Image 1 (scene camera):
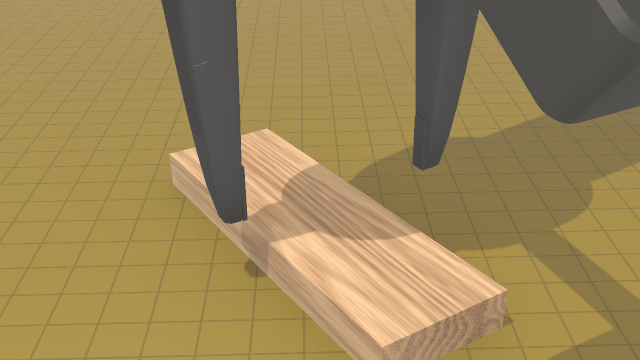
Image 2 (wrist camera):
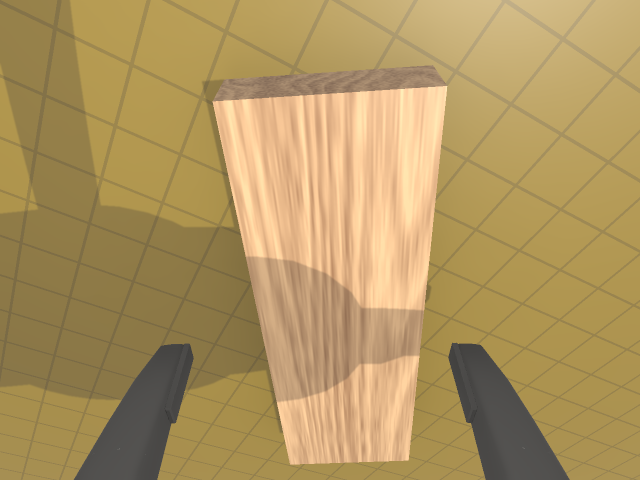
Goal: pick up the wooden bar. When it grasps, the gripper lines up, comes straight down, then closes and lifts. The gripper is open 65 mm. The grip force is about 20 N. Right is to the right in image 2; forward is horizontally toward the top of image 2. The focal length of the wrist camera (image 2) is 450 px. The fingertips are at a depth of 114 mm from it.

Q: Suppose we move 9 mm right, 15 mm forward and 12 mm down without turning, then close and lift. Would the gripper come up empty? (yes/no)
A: no

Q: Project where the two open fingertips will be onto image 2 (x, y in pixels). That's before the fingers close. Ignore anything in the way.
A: (229, 274) and (485, 273)
